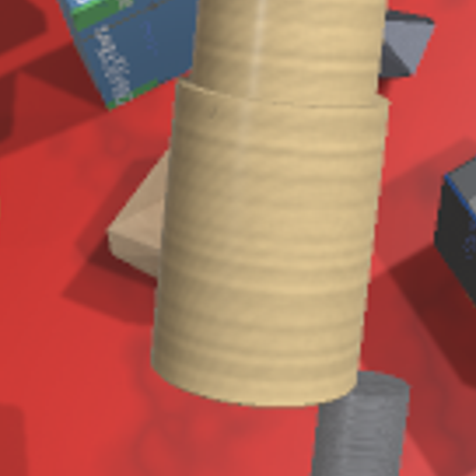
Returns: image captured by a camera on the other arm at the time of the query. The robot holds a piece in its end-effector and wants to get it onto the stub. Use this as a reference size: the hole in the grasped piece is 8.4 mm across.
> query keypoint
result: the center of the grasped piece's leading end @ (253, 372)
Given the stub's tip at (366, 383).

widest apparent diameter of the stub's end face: 89 px
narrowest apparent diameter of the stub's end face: 26 px
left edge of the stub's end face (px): (321, 378)
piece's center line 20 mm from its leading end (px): (277, 143)
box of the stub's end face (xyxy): [321, 369, 410, 397]
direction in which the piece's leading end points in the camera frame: [-0.11, 0.99, 0.05]
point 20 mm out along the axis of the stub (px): (393, 157)
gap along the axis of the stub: 0 mm
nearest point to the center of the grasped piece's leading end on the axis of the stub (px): (366, 377)
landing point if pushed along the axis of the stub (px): (252, 377)
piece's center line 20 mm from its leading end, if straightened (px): (277, 141)

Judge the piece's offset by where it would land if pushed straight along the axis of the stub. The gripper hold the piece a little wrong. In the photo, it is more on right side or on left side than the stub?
Left side

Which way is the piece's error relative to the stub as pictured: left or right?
Left

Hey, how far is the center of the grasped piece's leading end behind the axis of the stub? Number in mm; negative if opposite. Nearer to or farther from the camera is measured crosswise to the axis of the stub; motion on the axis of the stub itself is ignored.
-2

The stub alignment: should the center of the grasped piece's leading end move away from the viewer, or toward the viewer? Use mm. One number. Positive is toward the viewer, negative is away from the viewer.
-2
